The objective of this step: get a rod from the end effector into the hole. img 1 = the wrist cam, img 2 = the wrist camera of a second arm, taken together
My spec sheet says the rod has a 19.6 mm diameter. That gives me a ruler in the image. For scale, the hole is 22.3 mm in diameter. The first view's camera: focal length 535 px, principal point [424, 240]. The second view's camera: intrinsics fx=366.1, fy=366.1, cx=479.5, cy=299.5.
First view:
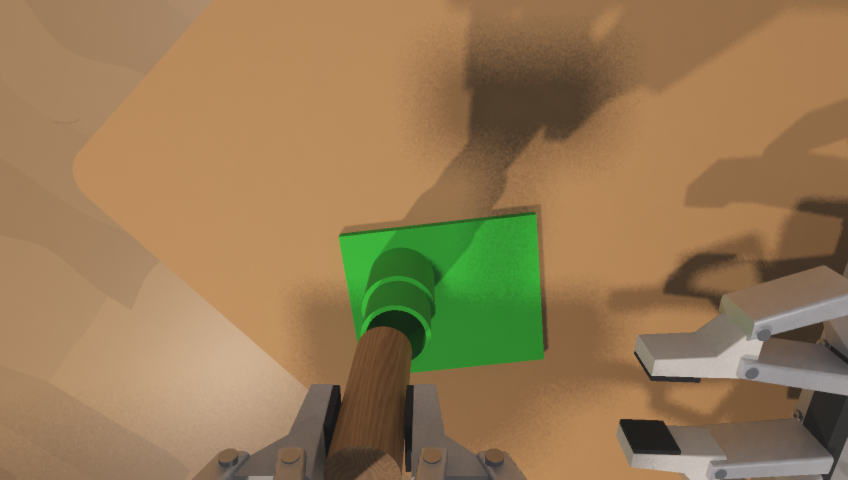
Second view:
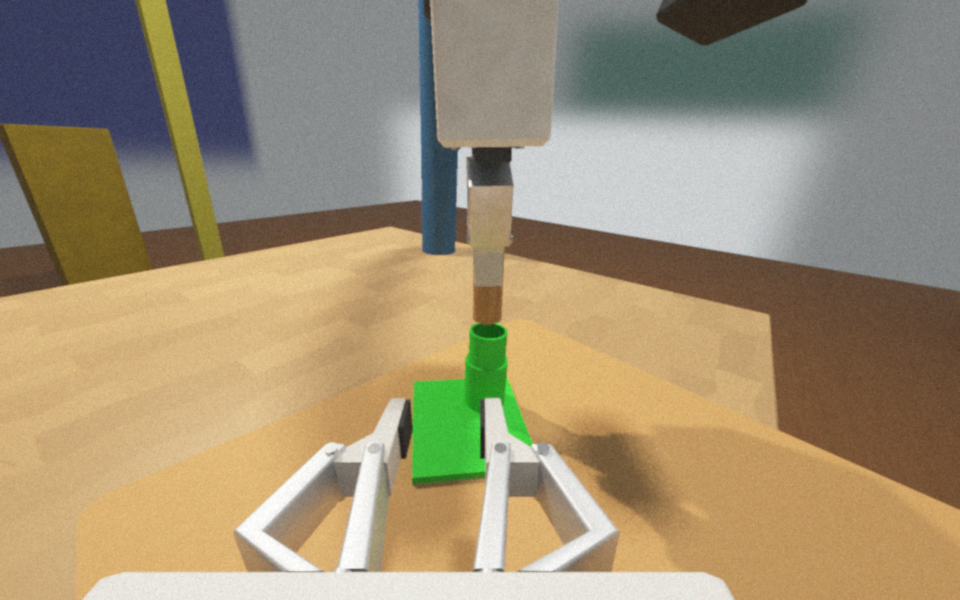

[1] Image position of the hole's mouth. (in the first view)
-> [395, 337]
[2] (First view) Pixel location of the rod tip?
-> [384, 350]
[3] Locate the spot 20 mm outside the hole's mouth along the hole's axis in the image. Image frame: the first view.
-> [392, 367]
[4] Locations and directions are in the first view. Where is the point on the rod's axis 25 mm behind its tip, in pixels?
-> [376, 394]
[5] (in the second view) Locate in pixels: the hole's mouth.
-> [488, 330]
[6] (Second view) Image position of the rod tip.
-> [487, 318]
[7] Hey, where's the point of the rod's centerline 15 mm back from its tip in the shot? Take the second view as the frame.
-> [487, 297]
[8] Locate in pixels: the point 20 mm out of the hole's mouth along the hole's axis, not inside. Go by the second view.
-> [490, 303]
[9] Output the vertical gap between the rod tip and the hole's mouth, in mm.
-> 7.3
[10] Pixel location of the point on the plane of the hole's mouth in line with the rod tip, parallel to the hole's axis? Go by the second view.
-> [486, 327]
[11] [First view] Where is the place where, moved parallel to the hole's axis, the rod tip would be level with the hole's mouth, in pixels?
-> [385, 340]
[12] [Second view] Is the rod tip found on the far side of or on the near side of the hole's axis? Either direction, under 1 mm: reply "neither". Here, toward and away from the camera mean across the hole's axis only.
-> far side
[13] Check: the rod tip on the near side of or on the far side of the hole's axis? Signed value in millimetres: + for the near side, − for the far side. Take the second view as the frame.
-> -3.6
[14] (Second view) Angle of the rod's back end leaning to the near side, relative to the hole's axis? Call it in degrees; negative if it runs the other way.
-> -1
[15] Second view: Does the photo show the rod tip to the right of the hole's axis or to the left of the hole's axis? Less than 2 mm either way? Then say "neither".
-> neither
